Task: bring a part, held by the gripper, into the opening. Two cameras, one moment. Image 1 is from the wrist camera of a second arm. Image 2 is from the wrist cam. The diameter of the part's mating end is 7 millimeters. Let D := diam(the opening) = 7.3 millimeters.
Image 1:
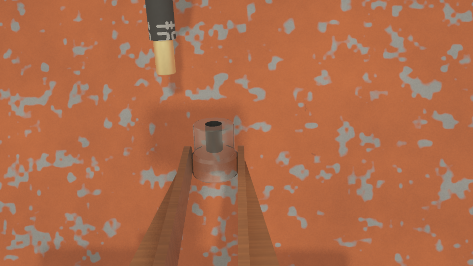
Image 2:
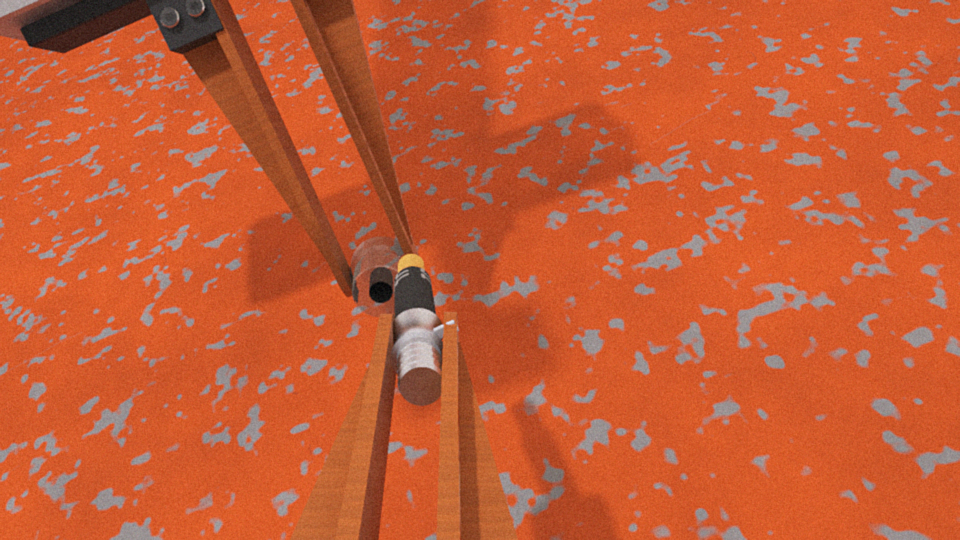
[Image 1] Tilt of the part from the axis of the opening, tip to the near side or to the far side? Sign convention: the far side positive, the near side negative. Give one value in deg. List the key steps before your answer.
If it were straight, the part would be seen about 79° from end-on
It's seen about 79° from end-on
Its tail end leans 79 - 79 = 0°
Final answer: 0
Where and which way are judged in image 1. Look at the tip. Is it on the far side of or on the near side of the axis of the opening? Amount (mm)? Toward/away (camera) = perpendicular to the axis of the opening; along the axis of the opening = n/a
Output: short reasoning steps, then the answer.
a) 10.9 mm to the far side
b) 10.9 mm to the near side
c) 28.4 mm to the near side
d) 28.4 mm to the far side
Image 1: tip at x=166, y=73, opening at x=213, y=123
Image 2: tip at x=411, y=265, opening at x=380, y=292
Let g be the gap along the axis, d the offset away from image 1's camera, and s the offset to the right in image 1
s ≈ -17.2 mm
In image 1 it looks 19.3 mm out along the axis: 0.94 g + 0.33 d + 0.02 s = 19.3
In image 2 it looks -7.4 mm out along the axis: 0.4 g + 0.75 d + 0.53 s = -7.4
Solving: g = 24.7 mm, d = -10.9 mm
Final answer: b
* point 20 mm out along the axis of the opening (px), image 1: x=211, y=77
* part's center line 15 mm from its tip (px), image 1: x=162, y=30
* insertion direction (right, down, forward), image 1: [0.02, 0.94, 0.35]
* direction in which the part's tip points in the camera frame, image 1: [0.03, 0.93, 0.36]
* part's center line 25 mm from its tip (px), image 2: x=414, y=304
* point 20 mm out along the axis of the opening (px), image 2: x=379, y=321
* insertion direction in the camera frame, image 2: [-0.11, -0.37, 0.92]
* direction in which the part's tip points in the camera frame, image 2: [-0.12, -0.36, 0.92]
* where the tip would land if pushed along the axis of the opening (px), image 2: x=409, y=235
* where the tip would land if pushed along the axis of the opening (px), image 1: x=171, y=135
